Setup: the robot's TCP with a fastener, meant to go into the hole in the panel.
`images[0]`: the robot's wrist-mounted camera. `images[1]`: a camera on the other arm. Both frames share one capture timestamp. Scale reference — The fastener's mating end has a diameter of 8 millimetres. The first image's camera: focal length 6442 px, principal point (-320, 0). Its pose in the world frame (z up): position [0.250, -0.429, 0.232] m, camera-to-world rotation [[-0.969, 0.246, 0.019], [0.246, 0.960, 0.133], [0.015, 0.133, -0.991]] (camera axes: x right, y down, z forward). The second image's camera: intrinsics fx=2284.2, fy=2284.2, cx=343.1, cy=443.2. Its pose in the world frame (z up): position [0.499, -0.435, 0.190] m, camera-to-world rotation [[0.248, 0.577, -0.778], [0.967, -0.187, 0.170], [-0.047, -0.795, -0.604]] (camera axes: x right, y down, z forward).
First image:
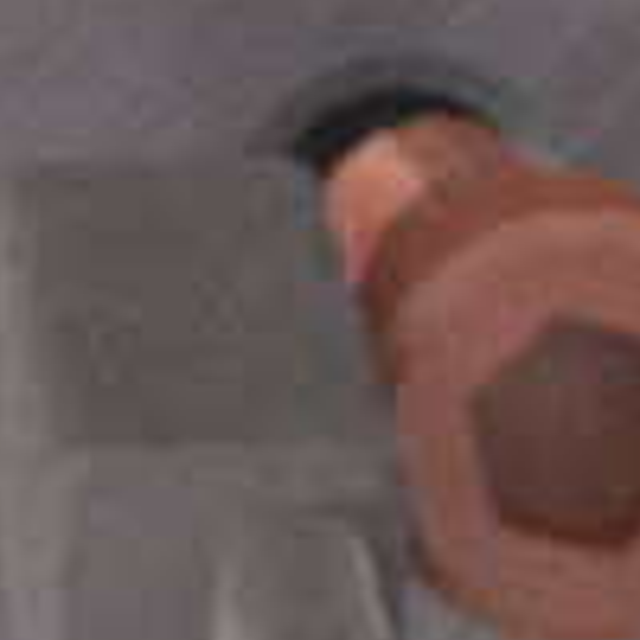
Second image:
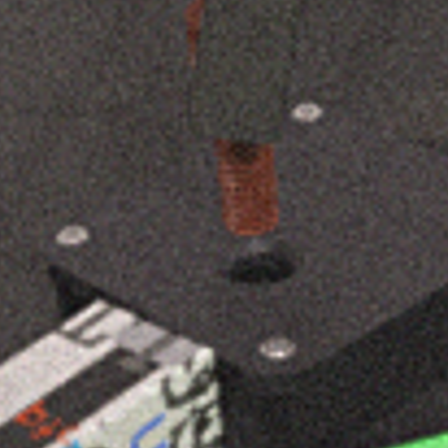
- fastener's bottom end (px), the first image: (432, 234)
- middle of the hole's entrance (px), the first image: (405, 228)
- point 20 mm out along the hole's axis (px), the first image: (488, 338)
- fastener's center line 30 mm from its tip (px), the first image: (571, 415)
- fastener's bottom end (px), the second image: (250, 221)
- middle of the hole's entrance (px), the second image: (260, 261)
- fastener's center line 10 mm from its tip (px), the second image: (245, 158)
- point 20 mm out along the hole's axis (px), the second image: (250, 136)
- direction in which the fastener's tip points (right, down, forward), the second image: [0.05, 0.80, 0.60]
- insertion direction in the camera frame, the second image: [0.05, 0.80, 0.60]
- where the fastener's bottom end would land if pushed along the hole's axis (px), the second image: (254, 261)
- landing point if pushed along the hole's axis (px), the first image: (406, 201)

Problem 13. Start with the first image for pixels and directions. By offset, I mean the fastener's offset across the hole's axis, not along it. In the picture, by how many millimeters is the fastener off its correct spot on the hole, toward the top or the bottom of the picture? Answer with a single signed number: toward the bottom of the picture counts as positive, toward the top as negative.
-1 mm

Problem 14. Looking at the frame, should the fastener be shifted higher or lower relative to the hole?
Lower

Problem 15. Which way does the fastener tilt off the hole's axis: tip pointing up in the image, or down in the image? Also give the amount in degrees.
0°

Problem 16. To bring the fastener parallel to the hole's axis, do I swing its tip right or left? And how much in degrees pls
0°
